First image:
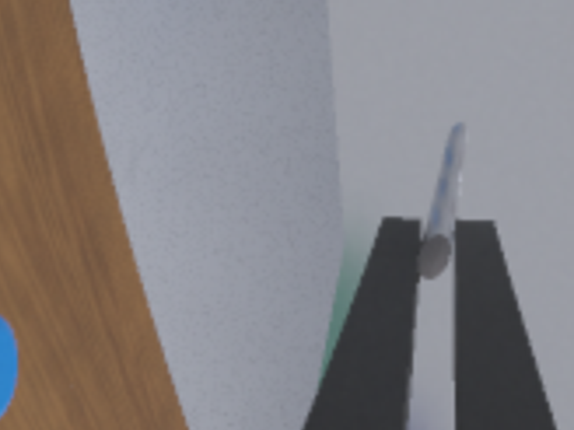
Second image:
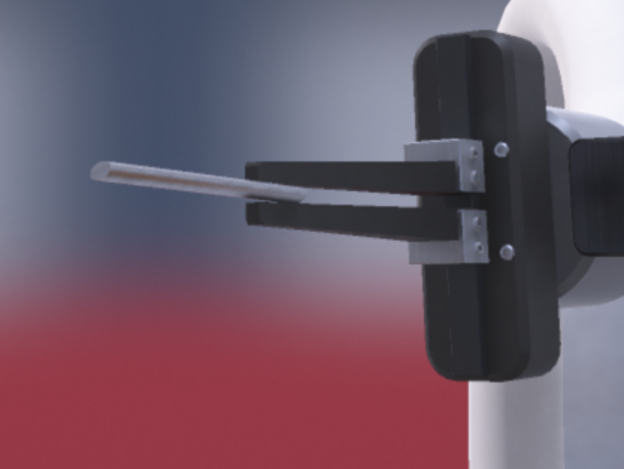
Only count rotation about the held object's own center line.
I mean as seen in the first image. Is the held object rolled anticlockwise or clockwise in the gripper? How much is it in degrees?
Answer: clockwise, 19°

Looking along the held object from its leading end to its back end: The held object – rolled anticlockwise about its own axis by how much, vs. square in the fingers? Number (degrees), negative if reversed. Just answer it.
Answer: 19

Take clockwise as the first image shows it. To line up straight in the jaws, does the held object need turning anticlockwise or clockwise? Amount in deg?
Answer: anticlockwise, 19°

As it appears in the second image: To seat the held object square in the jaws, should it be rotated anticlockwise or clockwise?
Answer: clockwise
